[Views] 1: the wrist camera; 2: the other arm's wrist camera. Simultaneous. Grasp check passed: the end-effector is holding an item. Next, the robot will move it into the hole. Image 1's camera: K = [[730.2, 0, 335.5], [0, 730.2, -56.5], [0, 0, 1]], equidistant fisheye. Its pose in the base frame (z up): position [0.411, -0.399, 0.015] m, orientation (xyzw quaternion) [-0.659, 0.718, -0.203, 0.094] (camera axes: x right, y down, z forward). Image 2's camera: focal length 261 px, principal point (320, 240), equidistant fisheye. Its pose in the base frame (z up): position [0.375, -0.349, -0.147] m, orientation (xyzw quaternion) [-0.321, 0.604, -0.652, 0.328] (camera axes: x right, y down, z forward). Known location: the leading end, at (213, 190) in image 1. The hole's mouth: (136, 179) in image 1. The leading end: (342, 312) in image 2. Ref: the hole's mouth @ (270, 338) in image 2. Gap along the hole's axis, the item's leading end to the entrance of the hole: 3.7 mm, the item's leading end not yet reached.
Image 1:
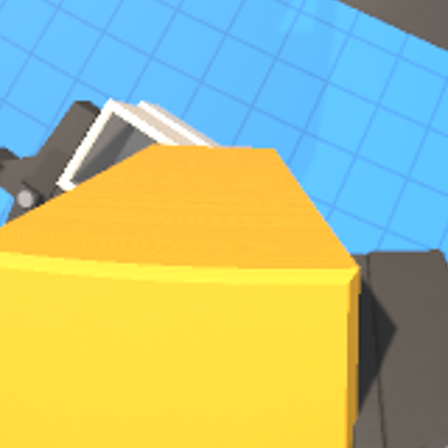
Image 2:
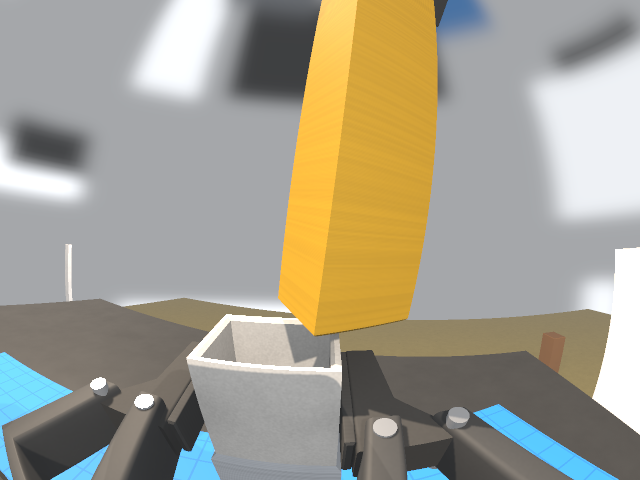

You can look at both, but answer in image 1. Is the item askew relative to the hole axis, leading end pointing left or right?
Left
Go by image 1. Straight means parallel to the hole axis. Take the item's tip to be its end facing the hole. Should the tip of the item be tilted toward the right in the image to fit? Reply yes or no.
yes
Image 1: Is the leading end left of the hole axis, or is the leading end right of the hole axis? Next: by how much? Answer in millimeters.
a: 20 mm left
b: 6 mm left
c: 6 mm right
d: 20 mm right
d
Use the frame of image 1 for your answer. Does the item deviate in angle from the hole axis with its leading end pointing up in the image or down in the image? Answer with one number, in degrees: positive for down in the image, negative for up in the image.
-3.9
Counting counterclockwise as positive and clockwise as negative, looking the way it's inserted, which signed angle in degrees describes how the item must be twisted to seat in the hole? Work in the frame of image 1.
-30.4°
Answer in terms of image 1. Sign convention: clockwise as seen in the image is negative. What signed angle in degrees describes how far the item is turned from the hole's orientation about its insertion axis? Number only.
30.4
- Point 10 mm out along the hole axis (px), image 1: (126, 180)
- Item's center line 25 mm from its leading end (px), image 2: (356, 219)
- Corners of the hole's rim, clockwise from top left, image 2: (230, 317), (329, 322), (330, 365), (198, 354)
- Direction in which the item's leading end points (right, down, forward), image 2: [-0.13, 0.98, 0.13]
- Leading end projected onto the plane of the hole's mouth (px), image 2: (341, 325)
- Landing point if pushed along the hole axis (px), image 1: (215, 189)
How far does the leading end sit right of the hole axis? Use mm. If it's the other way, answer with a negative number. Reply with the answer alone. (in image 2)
18
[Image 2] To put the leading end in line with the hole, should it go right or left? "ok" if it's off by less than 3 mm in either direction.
Left
